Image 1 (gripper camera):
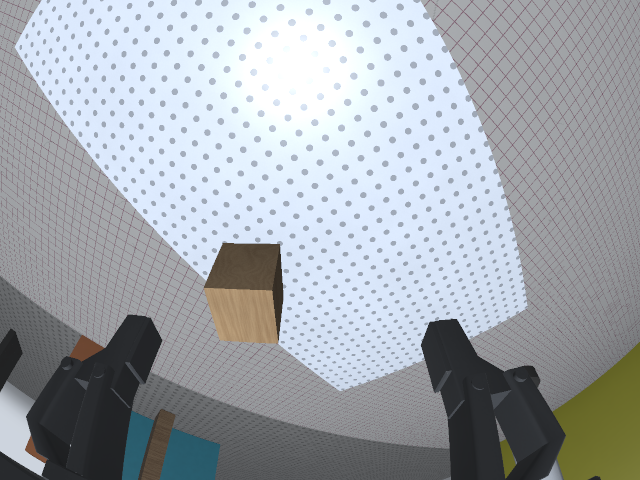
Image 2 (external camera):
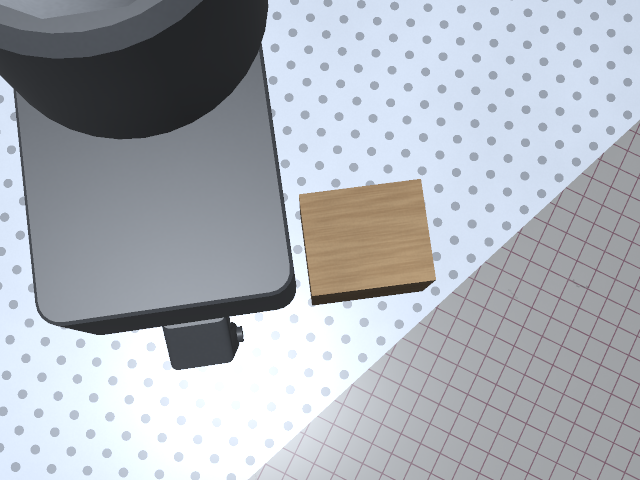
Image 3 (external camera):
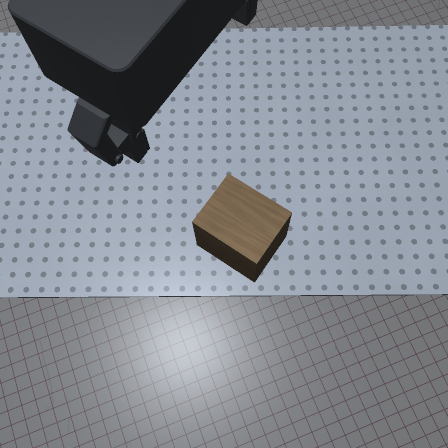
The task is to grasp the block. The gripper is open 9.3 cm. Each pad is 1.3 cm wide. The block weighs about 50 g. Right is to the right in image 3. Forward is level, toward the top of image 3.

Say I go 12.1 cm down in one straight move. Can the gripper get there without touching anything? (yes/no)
no
